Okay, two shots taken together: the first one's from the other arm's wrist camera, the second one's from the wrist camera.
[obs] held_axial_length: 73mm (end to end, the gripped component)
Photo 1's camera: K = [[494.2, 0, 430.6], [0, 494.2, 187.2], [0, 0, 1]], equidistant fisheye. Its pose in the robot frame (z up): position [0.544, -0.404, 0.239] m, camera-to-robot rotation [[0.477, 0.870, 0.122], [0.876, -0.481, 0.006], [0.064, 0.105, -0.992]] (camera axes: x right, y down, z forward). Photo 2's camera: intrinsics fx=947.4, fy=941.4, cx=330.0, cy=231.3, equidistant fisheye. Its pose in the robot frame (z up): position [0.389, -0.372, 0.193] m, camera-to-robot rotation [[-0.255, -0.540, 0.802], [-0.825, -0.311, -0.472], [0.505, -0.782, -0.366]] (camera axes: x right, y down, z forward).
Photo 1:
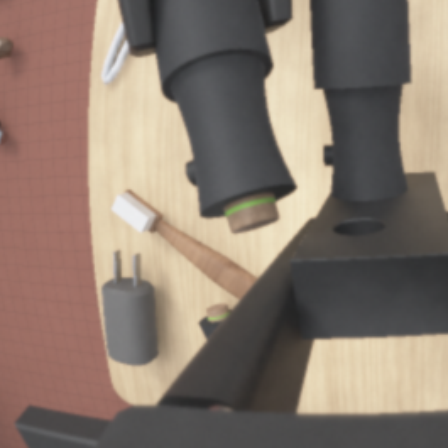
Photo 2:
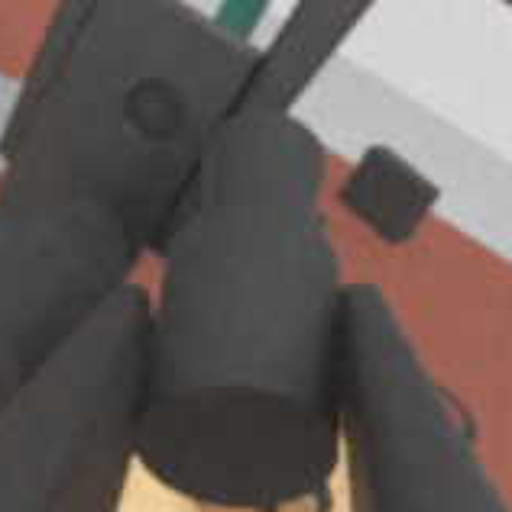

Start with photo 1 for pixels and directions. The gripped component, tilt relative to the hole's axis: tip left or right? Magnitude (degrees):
right, 11°

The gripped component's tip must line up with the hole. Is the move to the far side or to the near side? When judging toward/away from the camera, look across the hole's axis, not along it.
far side

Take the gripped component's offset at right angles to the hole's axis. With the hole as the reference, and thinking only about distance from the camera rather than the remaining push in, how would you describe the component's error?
Closer to the camera than the target

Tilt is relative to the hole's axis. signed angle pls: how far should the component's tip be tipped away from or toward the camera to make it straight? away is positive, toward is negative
+23°

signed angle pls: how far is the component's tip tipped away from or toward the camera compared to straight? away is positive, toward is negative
-23°
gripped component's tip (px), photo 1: [255, 226]
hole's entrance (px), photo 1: [359, 226]
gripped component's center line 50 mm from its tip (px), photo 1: [208, 31]
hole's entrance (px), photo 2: [153, 110]
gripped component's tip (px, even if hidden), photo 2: [265, 145]
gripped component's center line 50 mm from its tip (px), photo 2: [246, 333]
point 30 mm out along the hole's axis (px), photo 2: [110, 132]
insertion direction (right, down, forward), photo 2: [0.06, -0.24, 0.97]
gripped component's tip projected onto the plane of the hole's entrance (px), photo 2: [267, 142]
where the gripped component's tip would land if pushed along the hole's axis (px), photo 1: [257, 239]

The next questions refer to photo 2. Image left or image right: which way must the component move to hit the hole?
Image left

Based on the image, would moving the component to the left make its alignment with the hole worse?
No
